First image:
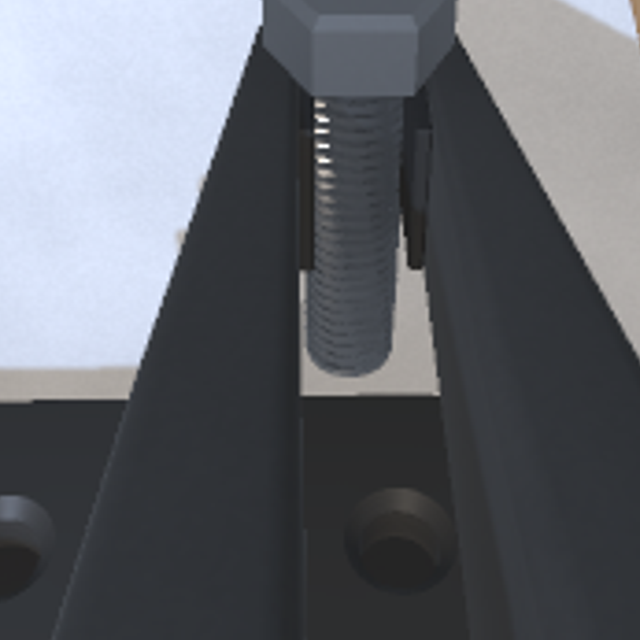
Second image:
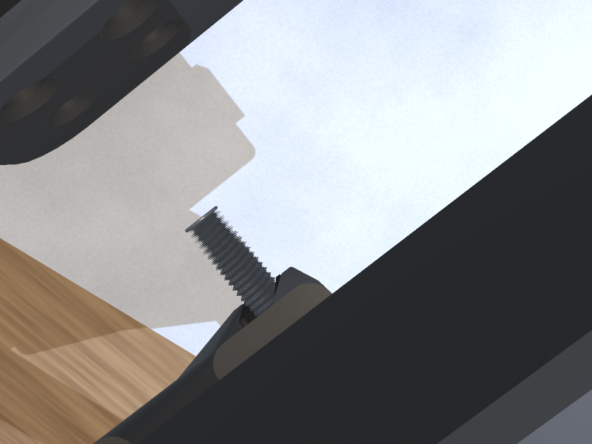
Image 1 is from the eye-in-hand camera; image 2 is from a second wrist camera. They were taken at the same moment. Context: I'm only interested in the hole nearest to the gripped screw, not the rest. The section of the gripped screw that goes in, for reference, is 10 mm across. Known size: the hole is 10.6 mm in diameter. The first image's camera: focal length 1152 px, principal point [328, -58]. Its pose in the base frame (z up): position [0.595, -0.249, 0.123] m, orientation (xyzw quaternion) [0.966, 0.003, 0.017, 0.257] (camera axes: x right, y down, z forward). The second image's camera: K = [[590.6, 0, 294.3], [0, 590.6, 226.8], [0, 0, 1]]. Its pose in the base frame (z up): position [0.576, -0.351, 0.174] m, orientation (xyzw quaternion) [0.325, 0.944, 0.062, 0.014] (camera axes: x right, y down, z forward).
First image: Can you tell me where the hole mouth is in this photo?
[400, 539]
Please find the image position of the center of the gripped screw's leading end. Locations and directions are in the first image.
[348, 343]
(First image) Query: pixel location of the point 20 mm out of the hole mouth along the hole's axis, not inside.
[407, 437]
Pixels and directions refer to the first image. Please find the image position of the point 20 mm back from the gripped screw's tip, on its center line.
[353, 208]
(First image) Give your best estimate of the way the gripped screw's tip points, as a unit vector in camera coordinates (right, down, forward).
[-0.01, 0.87, 0.50]
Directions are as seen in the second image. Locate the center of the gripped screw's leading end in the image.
[200, 217]
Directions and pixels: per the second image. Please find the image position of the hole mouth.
[72, 109]
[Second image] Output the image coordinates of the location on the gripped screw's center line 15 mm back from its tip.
[239, 266]
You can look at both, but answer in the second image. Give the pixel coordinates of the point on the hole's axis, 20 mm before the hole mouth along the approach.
[127, 176]
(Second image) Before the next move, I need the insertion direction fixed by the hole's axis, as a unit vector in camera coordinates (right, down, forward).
[-0.61, -0.78, -0.11]
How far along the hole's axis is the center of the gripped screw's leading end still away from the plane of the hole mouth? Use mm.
38.2 mm
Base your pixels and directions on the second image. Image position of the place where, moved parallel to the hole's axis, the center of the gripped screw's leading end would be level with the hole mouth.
[95, 87]
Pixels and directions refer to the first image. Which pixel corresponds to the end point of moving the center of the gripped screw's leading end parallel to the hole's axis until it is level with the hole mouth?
[341, 551]
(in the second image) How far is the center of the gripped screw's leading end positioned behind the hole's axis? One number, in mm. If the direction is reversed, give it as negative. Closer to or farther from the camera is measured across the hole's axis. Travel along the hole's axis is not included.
-3.1
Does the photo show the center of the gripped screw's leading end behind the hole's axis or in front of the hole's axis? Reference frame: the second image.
In front
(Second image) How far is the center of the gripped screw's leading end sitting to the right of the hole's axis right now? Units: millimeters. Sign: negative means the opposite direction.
7.2
